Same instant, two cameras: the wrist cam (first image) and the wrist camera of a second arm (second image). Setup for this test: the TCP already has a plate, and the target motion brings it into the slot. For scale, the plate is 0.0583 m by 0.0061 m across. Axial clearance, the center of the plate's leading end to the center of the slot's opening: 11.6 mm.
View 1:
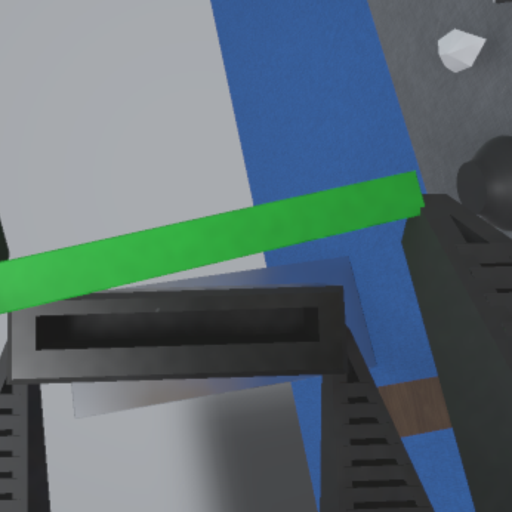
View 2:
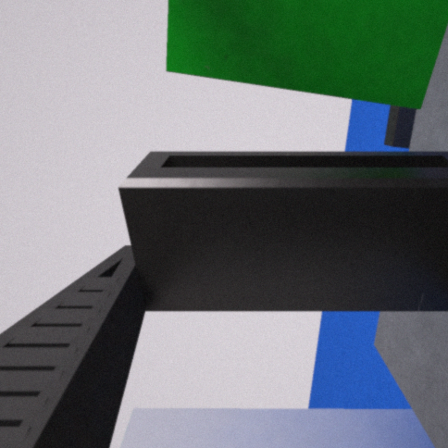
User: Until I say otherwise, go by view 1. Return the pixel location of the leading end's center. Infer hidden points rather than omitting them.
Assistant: x=168, y=253

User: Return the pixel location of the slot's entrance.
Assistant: x=177, y=328

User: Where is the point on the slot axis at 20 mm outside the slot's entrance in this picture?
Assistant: x=175, y=337

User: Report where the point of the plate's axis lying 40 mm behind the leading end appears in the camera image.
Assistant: x=209, y=241

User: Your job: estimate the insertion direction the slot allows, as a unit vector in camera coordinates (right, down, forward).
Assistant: [-0.01, 0.14, 0.99]

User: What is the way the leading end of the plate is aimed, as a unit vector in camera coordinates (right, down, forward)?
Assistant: [-0.19, 0.15, 0.97]

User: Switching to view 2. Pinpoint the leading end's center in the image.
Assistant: x=300, y=89

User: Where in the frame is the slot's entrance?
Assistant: x=306, y=161

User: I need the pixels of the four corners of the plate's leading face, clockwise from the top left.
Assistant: x=167, y=66, x=409, y=103, x=420, y=109, x=165, y=71

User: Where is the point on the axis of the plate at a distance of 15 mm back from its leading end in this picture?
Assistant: x=313, y=16

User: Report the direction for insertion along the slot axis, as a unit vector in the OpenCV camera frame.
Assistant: [0.00, 0.87, 0.49]

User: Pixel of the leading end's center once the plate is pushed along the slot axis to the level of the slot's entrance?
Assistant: x=300, y=139

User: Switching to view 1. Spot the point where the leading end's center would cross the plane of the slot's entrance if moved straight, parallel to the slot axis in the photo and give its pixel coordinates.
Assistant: x=170, y=254

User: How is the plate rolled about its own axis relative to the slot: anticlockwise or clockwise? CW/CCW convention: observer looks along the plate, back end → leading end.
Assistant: anticlockwise

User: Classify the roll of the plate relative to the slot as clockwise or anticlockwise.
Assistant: anticlockwise

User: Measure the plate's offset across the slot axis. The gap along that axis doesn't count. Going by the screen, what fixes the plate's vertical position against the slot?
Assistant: Bring it lower

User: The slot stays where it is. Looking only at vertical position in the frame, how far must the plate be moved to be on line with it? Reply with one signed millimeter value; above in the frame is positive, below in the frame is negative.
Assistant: -15.3 mm

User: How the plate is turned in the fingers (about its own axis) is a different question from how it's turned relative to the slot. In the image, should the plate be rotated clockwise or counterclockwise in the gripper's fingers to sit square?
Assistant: clockwise

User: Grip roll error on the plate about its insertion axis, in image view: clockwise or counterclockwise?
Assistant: counterclockwise

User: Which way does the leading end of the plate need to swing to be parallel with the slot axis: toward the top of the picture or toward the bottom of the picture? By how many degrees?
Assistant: up, 1.1°

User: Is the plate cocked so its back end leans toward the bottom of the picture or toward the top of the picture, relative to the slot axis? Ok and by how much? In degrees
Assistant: up, 1.1°
